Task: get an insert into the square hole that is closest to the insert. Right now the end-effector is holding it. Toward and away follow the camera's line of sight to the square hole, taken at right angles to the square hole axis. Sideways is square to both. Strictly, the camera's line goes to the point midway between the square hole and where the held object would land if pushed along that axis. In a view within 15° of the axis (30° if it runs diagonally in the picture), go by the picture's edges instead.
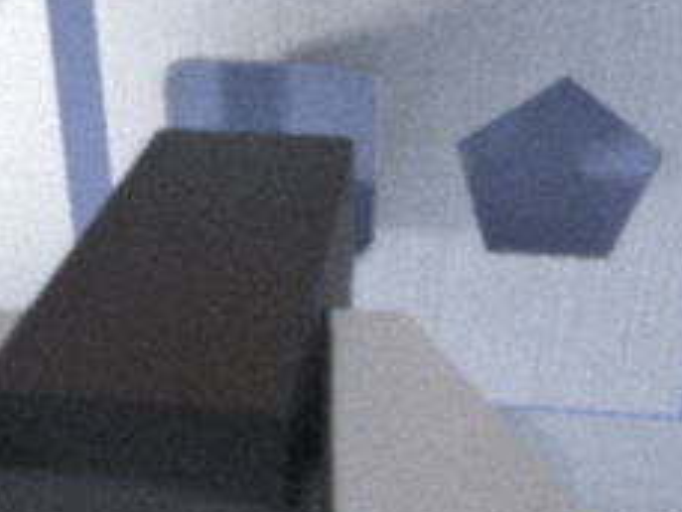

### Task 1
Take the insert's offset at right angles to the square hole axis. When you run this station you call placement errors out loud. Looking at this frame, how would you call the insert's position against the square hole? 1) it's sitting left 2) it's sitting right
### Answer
2
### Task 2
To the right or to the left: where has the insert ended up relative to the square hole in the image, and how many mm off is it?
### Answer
To the right, 0.9 mm
